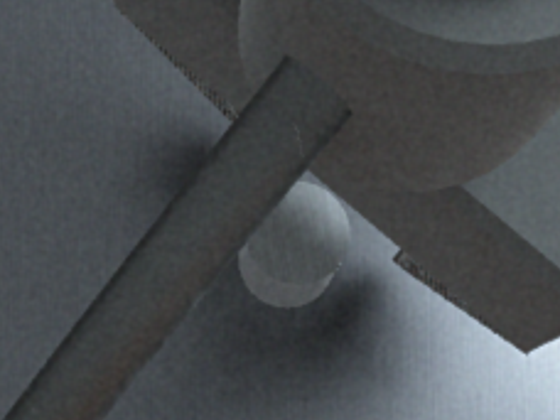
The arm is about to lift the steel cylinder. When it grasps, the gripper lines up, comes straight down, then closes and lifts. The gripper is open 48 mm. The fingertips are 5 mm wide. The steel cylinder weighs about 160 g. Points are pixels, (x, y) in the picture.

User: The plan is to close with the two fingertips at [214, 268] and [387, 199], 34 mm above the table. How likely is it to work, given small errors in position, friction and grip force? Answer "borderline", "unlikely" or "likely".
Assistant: borderline
